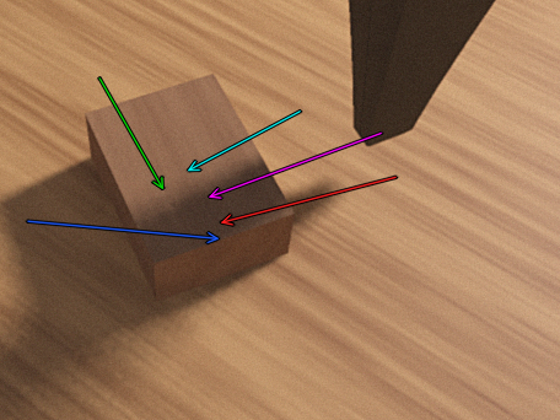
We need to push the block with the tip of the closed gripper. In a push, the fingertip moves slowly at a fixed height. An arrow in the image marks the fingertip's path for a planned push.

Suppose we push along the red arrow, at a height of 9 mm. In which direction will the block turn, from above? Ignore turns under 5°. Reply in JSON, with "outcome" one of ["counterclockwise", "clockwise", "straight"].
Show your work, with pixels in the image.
The push goes from (396, 177) to (222, 222).
In the image, it goes mostly left.
The center of mass is at (186, 182).
The push's line passes below the center of mass.
Pushing left, below the center of mass, turns it clockwise.
Answer: {"outcome": "clockwise"}
